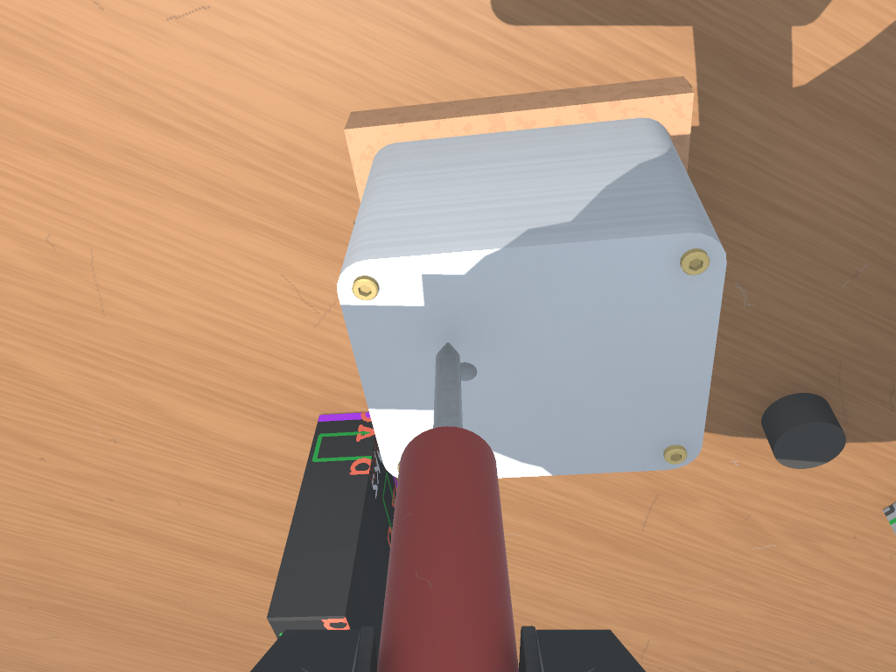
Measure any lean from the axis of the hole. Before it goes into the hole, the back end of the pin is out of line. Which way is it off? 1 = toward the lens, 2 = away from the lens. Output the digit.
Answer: 1

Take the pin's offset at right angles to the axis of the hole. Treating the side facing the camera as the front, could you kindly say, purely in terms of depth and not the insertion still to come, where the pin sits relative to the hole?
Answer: In front of it

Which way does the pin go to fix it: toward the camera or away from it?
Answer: Away from the camera, 7.0 mm.

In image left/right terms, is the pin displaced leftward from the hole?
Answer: Yes

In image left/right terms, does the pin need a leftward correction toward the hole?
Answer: No

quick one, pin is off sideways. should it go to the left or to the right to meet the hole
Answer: to the right

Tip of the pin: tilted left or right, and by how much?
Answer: Left by 2.0°
